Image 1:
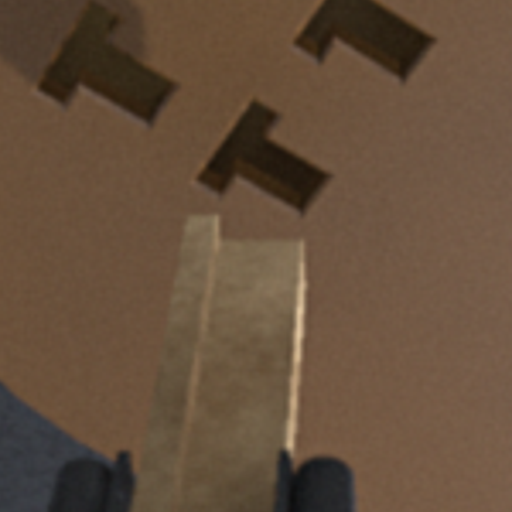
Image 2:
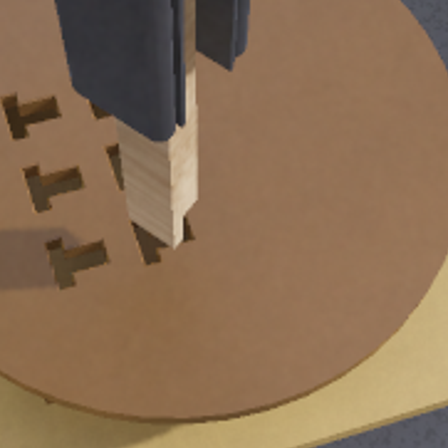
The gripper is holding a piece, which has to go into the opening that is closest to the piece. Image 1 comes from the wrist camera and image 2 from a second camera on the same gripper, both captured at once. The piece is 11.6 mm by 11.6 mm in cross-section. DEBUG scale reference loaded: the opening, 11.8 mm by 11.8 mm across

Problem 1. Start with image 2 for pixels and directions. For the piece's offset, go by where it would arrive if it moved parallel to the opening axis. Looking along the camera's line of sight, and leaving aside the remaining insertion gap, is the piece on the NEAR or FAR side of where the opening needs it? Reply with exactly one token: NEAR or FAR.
NEAR
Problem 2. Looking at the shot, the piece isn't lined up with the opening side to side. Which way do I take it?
Left
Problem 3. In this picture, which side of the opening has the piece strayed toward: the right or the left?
It has strayed toward the right.
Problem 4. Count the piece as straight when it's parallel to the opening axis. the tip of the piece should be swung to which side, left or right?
left
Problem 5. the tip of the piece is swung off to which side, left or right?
right
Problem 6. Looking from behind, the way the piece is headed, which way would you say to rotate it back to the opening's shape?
Clockwise.
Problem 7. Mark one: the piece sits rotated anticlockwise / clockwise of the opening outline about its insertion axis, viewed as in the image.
anticlockwise
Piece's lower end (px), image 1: x=248, y=260
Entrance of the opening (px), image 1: x=269, y=169
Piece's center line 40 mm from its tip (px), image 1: x=218, y=496
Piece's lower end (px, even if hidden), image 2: x=168, y=214
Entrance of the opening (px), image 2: x=163, y=234
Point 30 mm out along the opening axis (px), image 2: x=164, y=156
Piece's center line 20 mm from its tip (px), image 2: x=165, y=160
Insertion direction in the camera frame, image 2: [-0.04, 0.30, 0.95]
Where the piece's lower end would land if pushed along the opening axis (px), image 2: x=167, y=248
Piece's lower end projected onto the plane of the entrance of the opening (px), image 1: x=251, y=192
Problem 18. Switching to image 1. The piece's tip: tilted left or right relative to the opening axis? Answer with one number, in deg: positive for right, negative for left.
2
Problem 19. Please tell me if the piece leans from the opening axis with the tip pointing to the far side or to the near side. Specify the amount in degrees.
Far side, 1 degree
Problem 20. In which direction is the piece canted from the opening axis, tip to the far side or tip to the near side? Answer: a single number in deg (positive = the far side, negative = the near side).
1
